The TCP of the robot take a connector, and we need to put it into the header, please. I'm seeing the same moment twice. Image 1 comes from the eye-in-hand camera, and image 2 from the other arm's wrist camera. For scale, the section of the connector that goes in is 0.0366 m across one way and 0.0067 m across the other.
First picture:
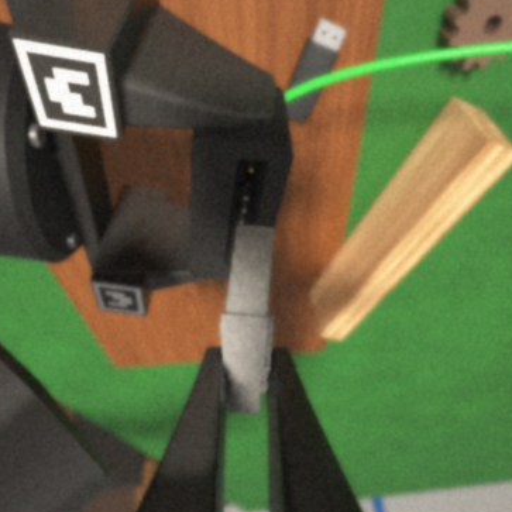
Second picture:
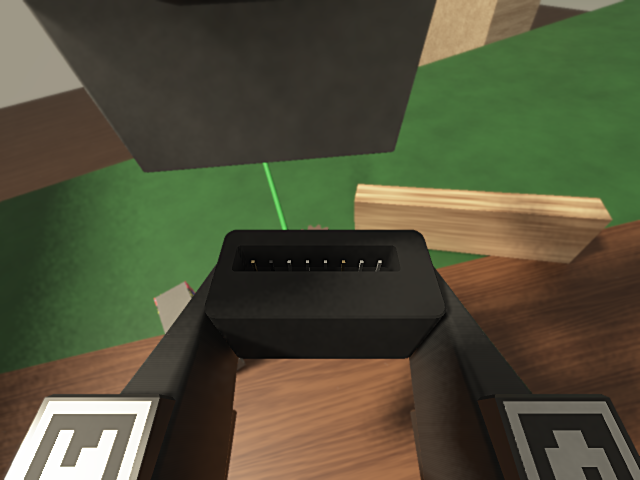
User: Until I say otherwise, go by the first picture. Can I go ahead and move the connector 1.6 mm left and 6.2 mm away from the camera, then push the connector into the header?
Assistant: Not yet. Swing the connector's tail end 7° right, pivoting on its leading end. Roll it 7° clockwise, as seen from its tail end. Then make that move, and guide it straight in.
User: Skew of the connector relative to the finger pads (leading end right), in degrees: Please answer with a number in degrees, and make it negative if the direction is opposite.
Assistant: +5
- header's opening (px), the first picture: (242, 220)
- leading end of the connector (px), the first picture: (252, 287)
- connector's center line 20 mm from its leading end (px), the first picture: (244, 368)
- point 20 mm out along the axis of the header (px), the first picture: (245, 279)
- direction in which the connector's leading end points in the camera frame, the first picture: [0.10, -0.85, 0.51]
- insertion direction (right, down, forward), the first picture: [-0.02, -0.86, 0.51]
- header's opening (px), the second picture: (316, 258)
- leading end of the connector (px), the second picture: (272, 148)
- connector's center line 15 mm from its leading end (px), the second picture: (252, 31)
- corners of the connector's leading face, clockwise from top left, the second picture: (152, 144), (384, 126), (395, 153), (142, 174)
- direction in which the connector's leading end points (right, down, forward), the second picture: [0.00, 0.54, 0.84]
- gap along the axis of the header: 27.2 mm
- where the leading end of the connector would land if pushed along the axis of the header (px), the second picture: (288, 256)
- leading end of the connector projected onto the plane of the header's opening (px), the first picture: (248, 202)
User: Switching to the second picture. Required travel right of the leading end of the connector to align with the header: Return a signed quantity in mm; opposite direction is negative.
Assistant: +6.3
